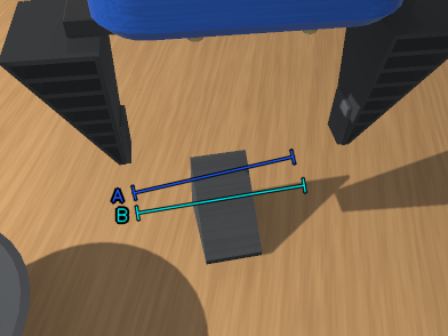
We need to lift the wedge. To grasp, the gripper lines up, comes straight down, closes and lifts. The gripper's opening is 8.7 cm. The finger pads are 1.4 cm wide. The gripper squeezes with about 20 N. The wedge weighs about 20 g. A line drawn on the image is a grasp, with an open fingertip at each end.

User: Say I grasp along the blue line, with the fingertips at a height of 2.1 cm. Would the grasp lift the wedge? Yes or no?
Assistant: Yes
